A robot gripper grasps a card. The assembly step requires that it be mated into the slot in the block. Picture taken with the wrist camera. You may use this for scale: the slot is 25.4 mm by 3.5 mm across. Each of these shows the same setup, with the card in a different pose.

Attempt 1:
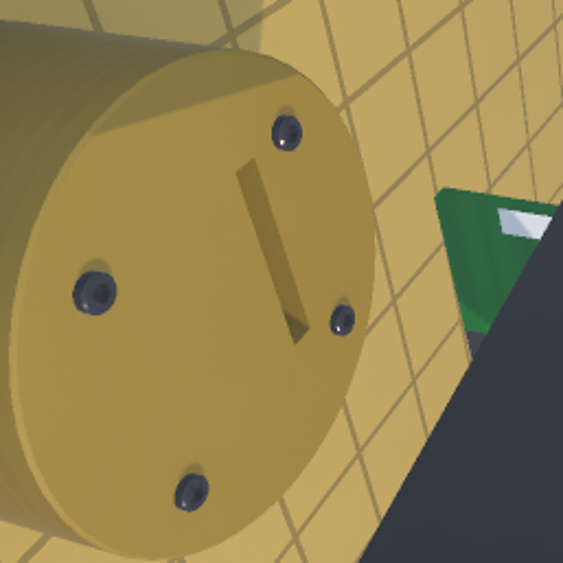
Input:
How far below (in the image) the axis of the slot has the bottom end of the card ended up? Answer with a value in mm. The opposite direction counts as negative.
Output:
-1.4
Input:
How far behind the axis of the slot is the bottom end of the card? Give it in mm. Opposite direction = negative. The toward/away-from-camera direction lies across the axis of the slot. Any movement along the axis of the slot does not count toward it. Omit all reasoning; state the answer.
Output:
+1.5
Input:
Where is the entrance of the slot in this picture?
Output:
(275, 256)
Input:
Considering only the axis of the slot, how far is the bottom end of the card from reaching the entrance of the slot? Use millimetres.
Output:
23.1 mm

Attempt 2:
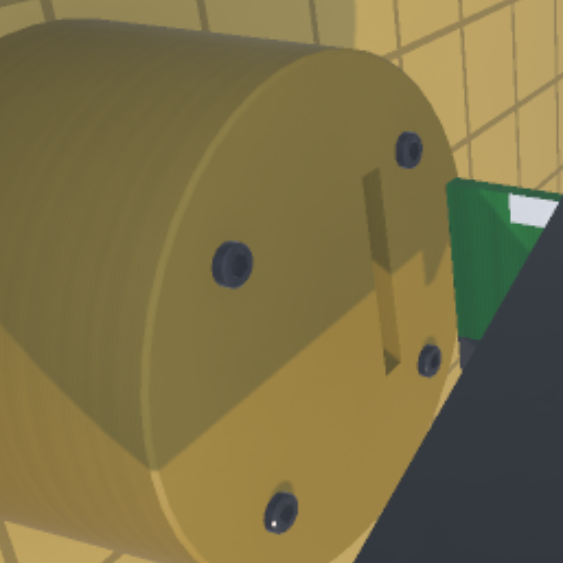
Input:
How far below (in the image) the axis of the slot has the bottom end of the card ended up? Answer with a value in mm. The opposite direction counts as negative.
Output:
-1.2
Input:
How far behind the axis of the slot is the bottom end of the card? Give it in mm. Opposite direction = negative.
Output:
+2.0
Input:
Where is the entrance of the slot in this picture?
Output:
(382, 275)
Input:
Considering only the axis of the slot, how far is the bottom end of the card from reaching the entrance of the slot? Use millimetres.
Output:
8.2 mm

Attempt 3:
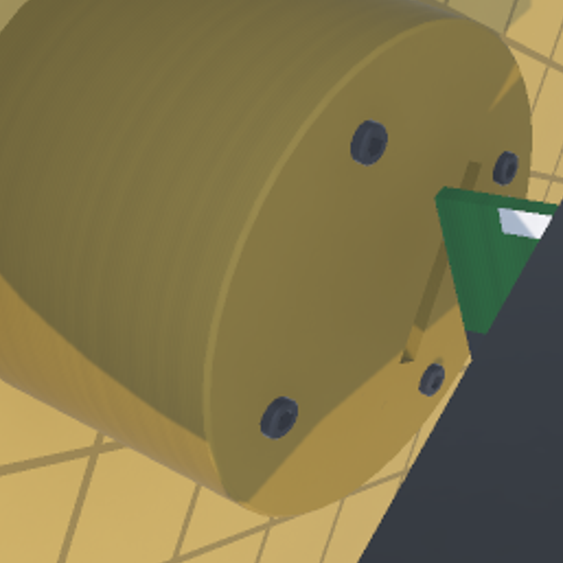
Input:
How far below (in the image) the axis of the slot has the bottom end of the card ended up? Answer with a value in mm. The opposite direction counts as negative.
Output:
+0.7
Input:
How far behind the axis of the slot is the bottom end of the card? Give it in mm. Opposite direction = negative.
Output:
-2.9
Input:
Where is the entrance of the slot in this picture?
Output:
(440, 263)
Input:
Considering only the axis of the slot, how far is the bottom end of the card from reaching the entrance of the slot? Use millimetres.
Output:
3.9 mm

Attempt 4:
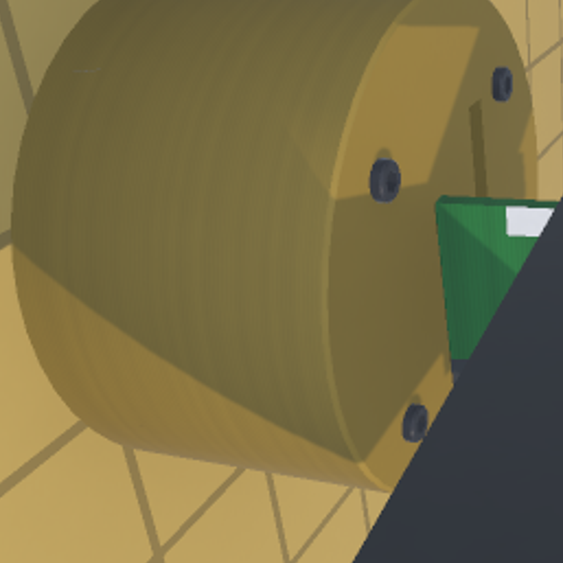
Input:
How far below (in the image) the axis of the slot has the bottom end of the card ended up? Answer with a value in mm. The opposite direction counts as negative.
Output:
+11.4
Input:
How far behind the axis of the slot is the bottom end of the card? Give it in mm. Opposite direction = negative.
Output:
-10.9
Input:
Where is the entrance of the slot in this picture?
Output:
(482, 204)
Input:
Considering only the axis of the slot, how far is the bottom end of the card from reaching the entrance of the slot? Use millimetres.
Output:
1.4 mm

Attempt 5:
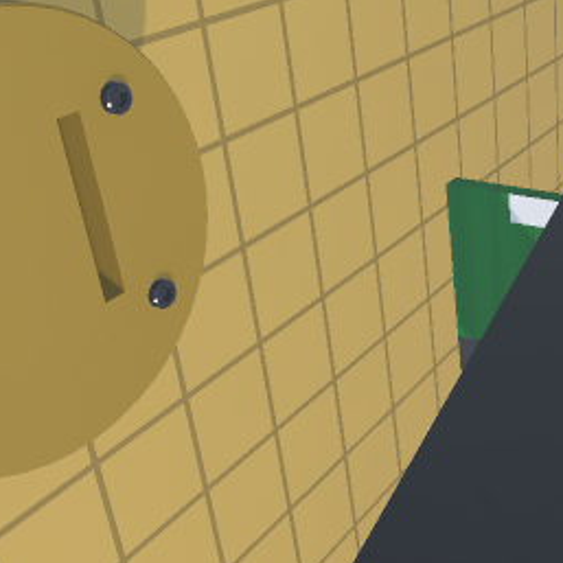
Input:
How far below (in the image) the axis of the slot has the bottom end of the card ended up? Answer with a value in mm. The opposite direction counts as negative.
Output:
0.0
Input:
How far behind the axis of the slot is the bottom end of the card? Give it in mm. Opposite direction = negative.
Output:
0.0
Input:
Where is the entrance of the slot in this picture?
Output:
(92, 210)
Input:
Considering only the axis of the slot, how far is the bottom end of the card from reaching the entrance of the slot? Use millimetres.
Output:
52.1 mm

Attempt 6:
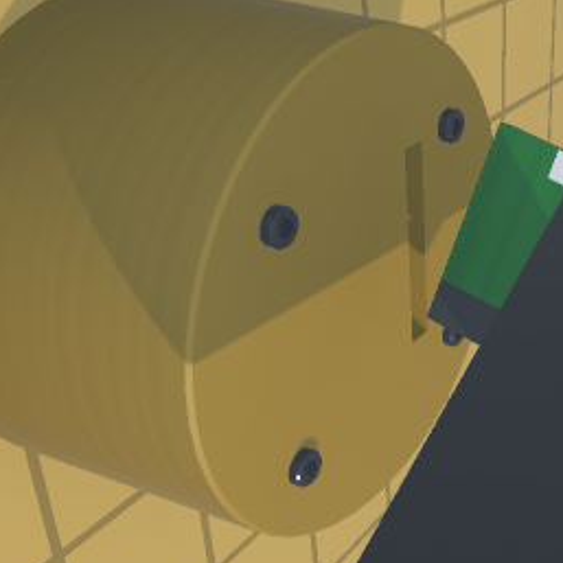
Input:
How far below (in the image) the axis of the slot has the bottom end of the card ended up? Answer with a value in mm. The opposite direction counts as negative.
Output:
-4.1
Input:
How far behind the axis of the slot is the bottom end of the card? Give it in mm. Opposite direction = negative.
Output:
-3.2
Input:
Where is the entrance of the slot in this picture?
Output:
(417, 245)
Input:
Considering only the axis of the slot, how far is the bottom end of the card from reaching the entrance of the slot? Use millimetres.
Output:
7.0 mm

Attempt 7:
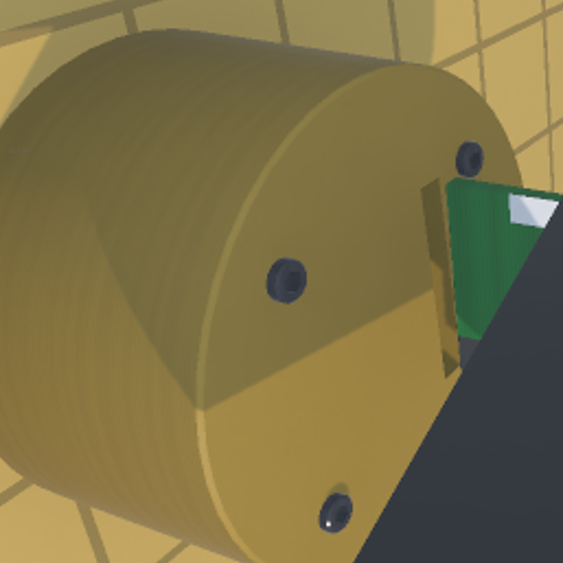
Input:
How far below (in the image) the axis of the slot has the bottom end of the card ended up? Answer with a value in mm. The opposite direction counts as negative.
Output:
-0.9
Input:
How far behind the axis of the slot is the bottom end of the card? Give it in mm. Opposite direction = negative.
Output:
-1.8
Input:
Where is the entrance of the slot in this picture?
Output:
(442, 282)
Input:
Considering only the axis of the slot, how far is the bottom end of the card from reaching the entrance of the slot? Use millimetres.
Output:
2.9 mm

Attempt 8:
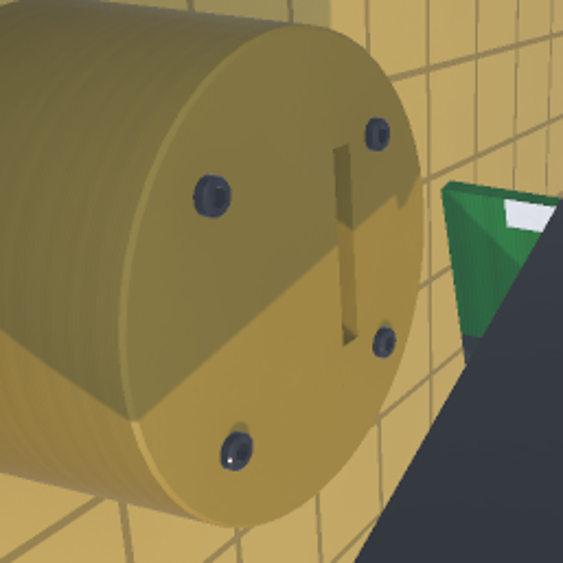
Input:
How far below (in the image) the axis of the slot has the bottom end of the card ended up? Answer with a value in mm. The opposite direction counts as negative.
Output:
+1.4
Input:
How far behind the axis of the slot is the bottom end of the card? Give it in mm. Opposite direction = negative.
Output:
-4.8
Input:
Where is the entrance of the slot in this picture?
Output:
(346, 247)
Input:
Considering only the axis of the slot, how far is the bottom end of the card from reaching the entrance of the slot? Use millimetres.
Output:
17.3 mm
